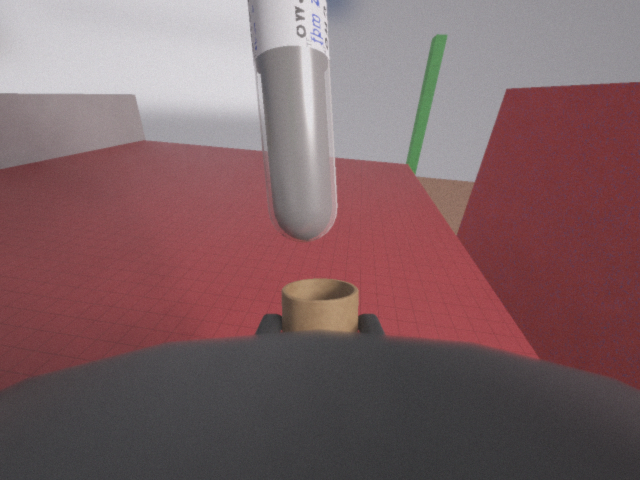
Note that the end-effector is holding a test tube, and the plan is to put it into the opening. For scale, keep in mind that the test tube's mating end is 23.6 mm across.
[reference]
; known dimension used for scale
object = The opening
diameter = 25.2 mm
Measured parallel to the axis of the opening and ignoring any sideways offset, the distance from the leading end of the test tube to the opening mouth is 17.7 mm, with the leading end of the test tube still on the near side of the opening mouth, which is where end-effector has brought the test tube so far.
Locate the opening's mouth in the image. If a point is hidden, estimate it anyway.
(320, 288)

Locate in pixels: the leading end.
(305, 241)

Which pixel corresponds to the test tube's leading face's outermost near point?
(305, 242)

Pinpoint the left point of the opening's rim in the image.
(285, 288)

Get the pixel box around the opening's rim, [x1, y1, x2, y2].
[285, 279, 354, 300]

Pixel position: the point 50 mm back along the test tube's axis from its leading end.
(293, 86)

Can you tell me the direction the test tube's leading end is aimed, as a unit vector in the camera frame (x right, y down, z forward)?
[0.07, 0.98, 0.17]

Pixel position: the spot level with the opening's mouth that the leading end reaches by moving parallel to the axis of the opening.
(305, 290)

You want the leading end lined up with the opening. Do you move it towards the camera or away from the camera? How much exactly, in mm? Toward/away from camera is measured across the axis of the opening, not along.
Away, 2.4 mm

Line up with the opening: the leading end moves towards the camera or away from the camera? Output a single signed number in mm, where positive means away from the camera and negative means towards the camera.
2.4

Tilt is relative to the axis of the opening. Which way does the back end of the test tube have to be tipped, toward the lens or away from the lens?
Away from the lens

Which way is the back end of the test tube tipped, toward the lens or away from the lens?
Toward the lens

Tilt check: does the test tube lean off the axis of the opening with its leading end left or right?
Right
